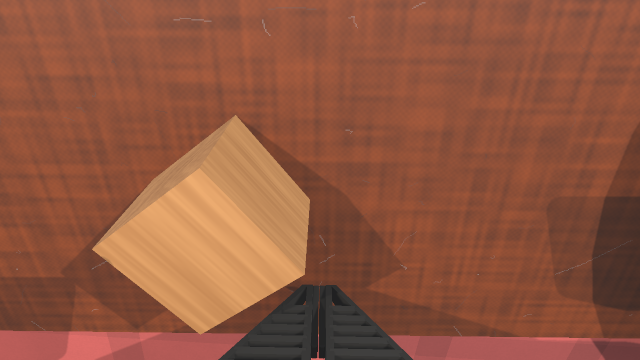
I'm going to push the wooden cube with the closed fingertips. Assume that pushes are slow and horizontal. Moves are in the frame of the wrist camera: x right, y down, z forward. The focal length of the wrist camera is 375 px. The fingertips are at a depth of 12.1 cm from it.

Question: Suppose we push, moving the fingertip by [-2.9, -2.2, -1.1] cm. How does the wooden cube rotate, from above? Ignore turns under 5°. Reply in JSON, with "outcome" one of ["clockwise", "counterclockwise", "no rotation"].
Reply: {"outcome": "clockwise"}

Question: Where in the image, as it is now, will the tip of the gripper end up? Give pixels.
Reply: [219, 226]

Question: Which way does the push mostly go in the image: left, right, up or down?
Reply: left

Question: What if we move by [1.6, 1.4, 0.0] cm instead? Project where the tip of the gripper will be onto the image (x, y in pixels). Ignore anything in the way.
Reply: [369, 335]
